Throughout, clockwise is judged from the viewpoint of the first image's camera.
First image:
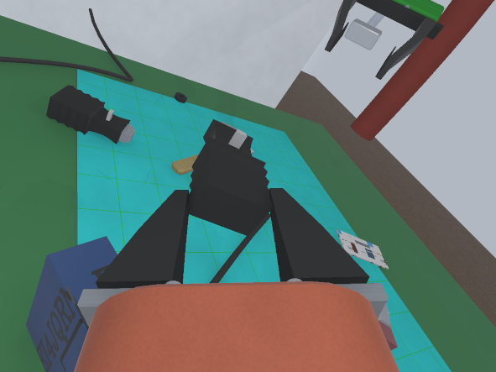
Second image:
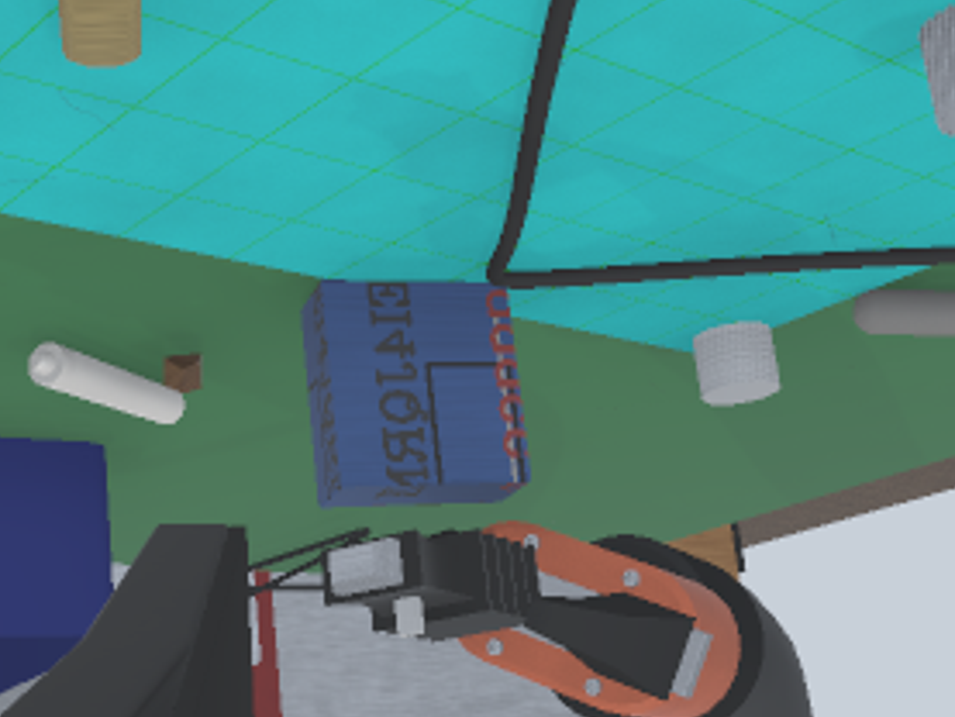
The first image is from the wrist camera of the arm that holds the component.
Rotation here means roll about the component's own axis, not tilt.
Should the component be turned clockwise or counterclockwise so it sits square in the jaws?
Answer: counterclockwise
